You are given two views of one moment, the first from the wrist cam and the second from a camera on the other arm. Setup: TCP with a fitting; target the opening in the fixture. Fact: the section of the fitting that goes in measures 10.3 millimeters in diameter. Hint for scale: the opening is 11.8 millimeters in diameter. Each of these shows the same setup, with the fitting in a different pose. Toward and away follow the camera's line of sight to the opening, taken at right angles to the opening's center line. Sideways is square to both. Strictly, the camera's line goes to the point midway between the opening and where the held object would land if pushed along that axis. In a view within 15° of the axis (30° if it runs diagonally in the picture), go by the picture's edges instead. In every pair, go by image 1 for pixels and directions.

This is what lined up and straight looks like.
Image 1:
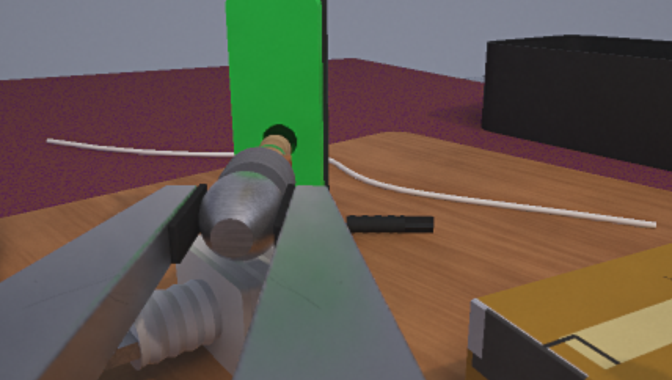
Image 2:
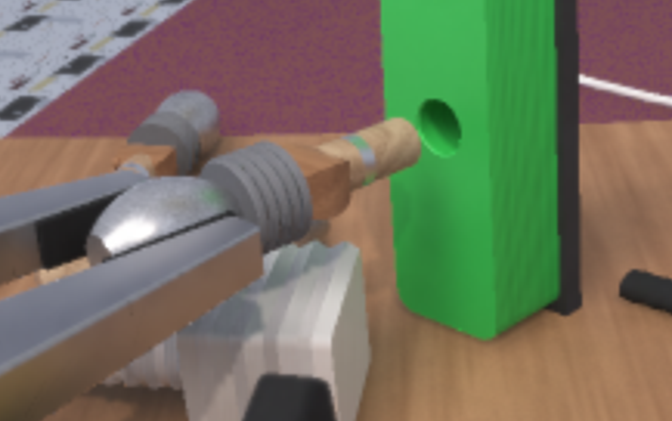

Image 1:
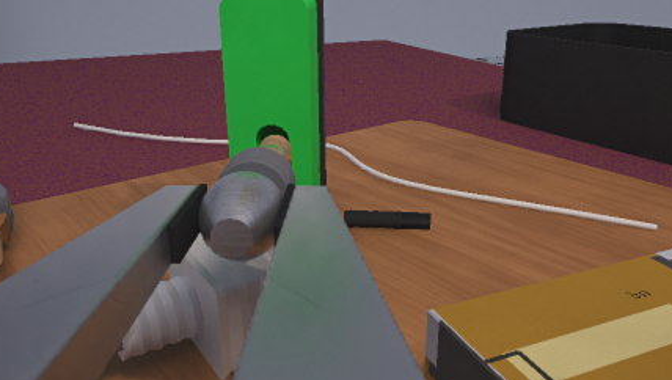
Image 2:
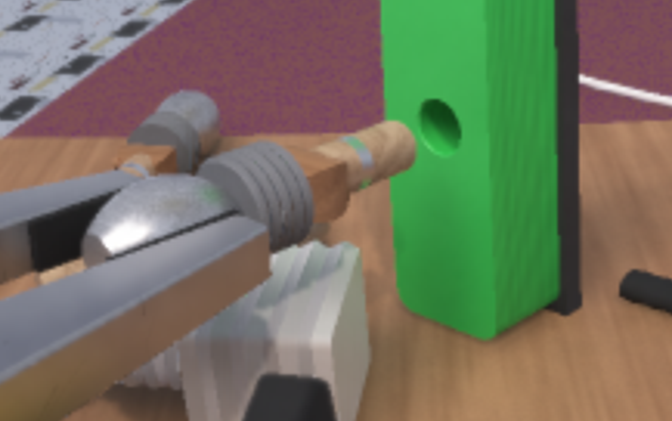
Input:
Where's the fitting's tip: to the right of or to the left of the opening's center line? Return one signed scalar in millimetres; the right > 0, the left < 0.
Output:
4.5

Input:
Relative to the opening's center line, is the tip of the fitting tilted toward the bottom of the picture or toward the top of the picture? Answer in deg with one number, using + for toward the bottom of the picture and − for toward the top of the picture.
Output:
2

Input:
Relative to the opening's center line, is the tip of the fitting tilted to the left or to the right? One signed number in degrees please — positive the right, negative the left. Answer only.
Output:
-4

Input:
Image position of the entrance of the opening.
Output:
[272, 141]

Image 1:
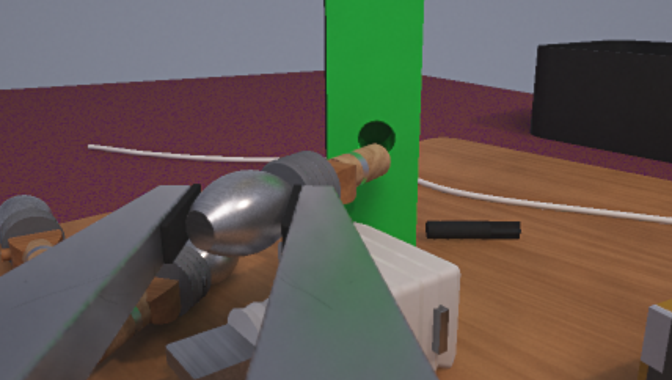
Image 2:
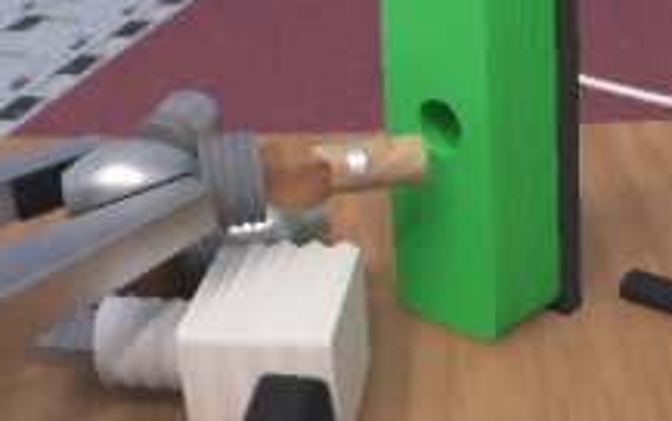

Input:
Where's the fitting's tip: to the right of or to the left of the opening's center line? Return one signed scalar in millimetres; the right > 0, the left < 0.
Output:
0.0

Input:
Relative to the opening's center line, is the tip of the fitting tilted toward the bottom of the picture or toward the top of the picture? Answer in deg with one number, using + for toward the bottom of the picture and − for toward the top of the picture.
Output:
0

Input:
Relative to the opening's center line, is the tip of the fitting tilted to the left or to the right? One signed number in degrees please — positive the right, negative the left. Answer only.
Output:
33

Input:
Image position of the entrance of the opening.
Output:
[376, 139]
